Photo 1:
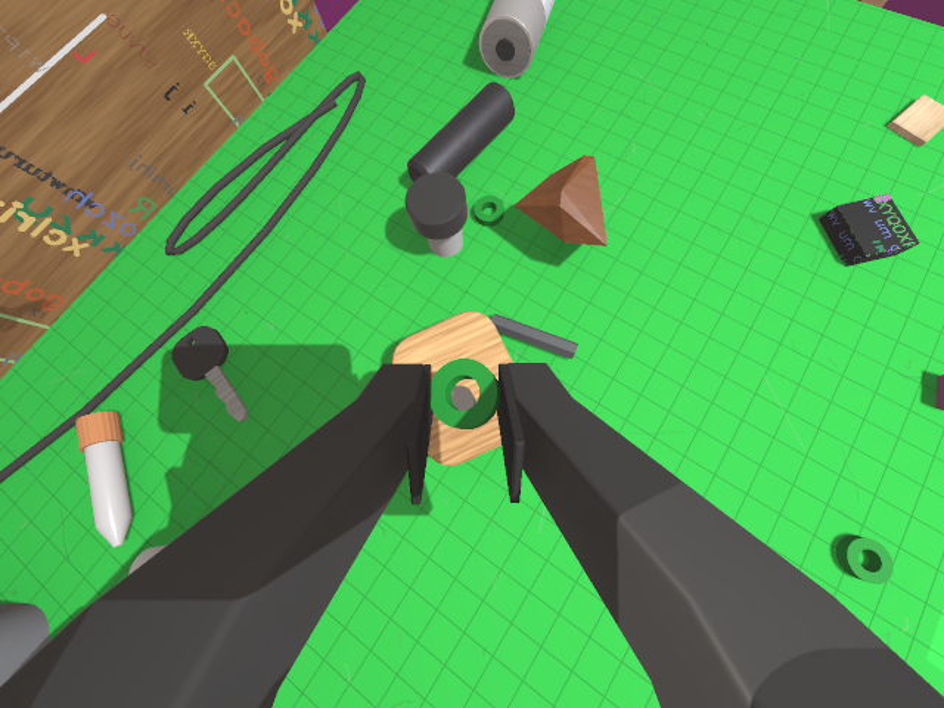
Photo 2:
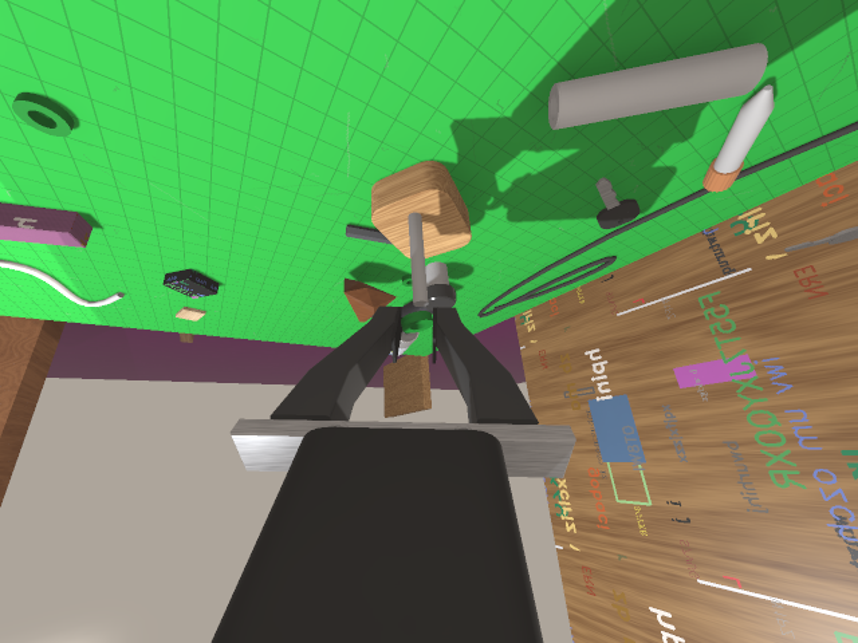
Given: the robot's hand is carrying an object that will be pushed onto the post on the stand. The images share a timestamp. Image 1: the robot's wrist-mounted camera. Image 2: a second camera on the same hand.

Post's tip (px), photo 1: x=459, y=399
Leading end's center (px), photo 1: x=467, y=395
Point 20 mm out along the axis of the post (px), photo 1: x=448, y=388
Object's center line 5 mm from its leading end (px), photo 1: x=462, y=392
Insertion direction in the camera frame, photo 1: [0.07, 0.25, 0.97]
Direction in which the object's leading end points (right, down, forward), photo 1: [0.24, 0.24, 0.94]
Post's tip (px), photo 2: x=420, y=304
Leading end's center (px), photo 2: x=416, y=317
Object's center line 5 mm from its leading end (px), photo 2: x=418, y=326
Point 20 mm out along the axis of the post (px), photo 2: x=423, y=340
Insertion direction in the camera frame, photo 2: [-0.07, -0.93, 0.35]
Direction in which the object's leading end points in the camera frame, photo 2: [-0.24, -0.91, 0.35]
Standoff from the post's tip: 7.4 mm
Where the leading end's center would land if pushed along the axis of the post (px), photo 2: x=415, y=304
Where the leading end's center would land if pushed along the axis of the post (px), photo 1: x=470, y=399
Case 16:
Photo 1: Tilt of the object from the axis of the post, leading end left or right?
Right
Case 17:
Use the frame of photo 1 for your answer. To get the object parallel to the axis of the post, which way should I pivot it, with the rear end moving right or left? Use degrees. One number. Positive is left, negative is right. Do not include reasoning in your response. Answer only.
-10
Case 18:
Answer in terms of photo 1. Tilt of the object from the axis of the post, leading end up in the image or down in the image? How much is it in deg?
0°
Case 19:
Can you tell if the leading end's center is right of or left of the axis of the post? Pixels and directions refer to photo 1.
Right
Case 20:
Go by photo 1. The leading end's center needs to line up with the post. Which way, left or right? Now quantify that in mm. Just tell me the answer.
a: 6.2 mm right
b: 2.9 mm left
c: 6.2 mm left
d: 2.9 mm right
b
